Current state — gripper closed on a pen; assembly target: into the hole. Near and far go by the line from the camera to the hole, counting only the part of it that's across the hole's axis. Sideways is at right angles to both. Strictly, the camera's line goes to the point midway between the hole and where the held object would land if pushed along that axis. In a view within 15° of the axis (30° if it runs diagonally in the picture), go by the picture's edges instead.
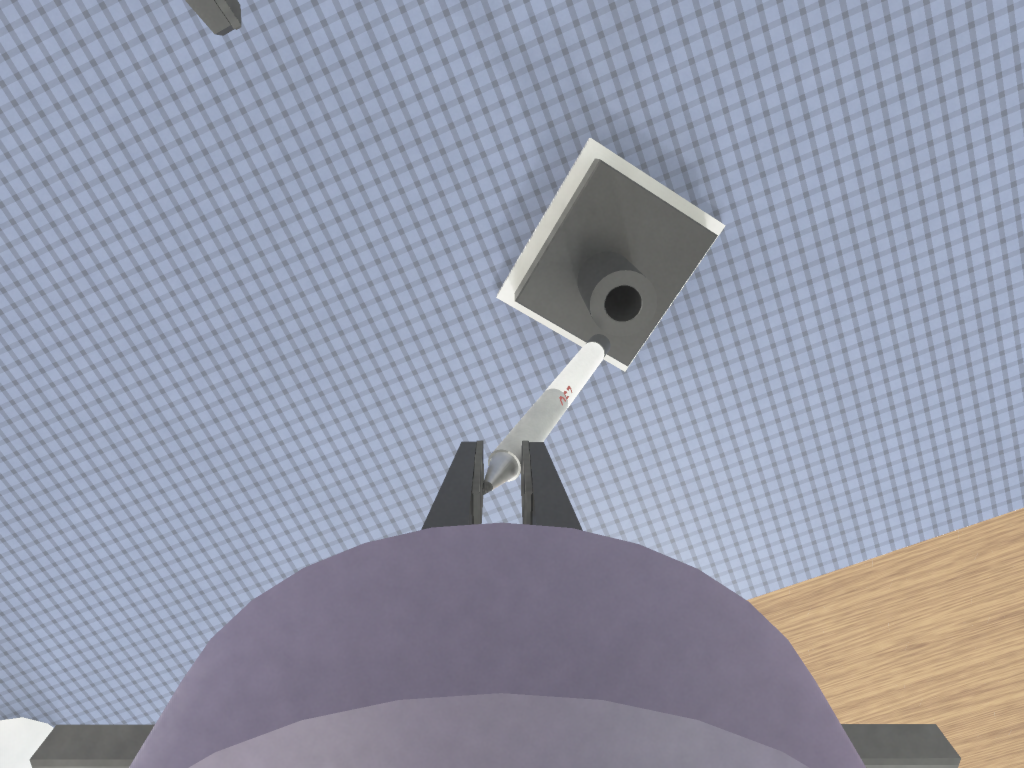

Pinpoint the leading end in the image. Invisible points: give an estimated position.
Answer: (599, 344)
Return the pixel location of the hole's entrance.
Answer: (623, 303)
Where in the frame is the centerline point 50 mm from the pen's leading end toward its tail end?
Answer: (565, 388)
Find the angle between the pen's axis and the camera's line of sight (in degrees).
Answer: 21 deg
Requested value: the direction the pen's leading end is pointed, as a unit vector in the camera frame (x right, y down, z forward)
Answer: [0.34, -0.34, 0.87]
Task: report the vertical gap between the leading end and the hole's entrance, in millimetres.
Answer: 11.2 mm
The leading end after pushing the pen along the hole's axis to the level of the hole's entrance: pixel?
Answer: (596, 336)
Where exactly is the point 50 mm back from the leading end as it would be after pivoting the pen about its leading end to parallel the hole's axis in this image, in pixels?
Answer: (621, 390)
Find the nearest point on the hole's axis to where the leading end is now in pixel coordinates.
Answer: (628, 310)
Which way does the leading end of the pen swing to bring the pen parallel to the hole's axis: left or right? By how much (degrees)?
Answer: left, 18 deg
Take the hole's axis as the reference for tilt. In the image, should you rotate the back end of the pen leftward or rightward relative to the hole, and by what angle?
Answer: Rightward, 18°
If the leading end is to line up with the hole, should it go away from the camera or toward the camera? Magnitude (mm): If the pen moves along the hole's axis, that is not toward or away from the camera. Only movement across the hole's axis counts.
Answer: toward, 5.8 mm
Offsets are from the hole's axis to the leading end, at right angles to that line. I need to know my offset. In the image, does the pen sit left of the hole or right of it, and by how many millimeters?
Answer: Left of it, 15.7 mm
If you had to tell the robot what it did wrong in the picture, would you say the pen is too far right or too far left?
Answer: I'd say it's too far left.
